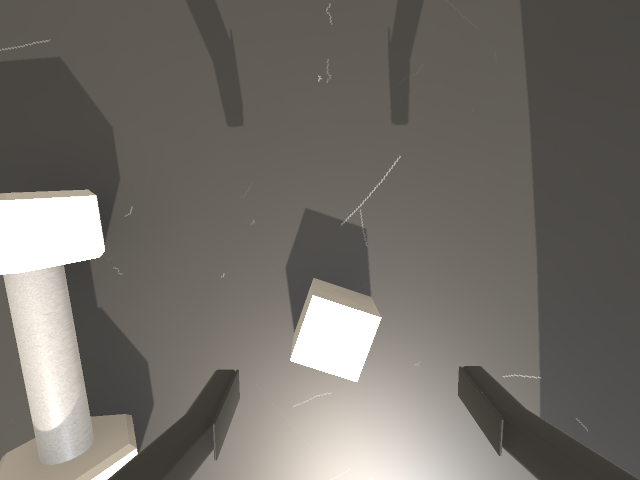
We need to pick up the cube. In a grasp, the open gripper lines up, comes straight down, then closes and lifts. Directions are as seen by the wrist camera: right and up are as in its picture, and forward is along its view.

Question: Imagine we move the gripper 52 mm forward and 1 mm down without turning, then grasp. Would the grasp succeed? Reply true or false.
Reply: false
